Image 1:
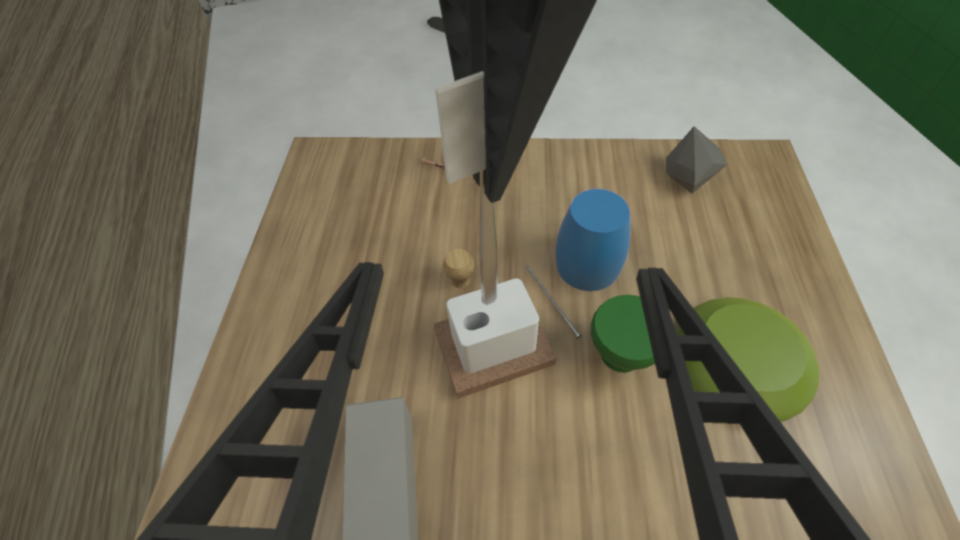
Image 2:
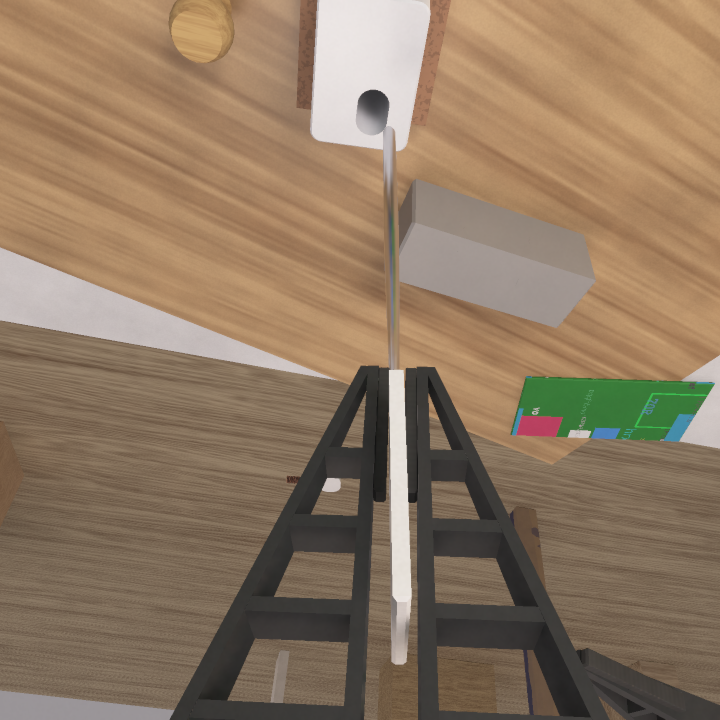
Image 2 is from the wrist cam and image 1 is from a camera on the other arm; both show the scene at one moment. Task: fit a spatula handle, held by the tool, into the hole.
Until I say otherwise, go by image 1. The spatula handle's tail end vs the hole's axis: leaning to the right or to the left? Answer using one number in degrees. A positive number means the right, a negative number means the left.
0
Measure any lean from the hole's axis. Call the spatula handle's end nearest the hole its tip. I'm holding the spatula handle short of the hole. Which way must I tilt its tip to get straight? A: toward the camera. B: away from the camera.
A
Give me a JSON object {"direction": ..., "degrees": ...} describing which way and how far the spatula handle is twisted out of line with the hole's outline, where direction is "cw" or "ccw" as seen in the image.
{"direction": "ccw", "degrees": 8}
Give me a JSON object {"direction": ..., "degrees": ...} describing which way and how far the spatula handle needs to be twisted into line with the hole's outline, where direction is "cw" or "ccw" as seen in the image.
{"direction": "cw", "degrees": 8}
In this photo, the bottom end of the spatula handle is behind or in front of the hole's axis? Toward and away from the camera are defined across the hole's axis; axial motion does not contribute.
in front
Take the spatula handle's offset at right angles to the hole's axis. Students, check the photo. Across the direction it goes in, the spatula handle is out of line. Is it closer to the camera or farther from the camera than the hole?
Closer
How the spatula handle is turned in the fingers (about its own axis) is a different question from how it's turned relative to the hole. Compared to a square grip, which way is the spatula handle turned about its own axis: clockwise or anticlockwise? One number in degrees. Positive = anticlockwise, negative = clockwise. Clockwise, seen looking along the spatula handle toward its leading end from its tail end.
0
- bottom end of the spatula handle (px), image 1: x=489, y=302
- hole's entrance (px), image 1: x=476, y=321
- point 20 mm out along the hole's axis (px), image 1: x=474, y=302
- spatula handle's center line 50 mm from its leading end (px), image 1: x=487, y=248
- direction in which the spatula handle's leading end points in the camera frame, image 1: [0.03, 0.54, 0.84]
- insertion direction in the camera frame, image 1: [0.04, 0.58, 0.81]
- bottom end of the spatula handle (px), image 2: x=388, y=134
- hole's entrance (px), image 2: x=372, y=113
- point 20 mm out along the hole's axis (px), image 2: x=369, y=145
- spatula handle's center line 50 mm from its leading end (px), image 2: x=391, y=244
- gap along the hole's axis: 24.5 mm
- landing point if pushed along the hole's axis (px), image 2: x=391, y=94
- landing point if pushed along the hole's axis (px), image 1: x=490, y=324
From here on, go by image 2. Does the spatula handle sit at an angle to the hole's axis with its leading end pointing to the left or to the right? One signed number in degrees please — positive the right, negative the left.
-3
